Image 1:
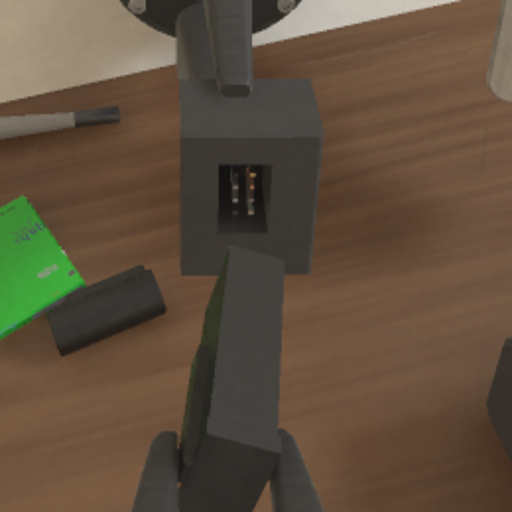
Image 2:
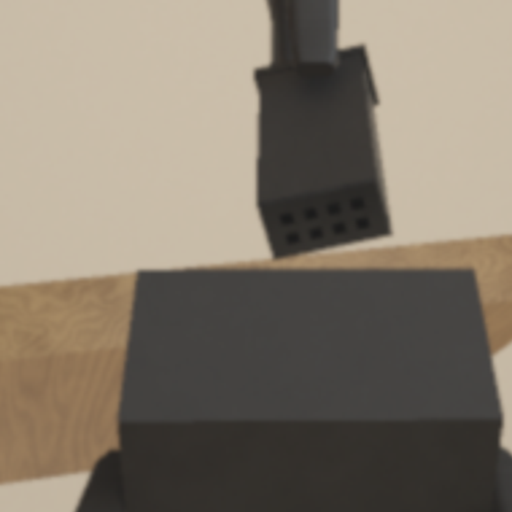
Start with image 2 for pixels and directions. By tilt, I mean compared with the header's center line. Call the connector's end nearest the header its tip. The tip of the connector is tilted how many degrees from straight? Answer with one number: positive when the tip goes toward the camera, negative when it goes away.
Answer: +8°
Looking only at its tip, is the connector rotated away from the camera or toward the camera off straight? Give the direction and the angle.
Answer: Toward the camera, 8°
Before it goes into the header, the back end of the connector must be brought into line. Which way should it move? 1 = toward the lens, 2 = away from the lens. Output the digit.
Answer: 1
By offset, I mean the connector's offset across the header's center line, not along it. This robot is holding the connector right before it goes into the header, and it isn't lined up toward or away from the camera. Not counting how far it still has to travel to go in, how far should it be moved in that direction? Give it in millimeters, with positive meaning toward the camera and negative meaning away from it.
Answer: +1.4 mm
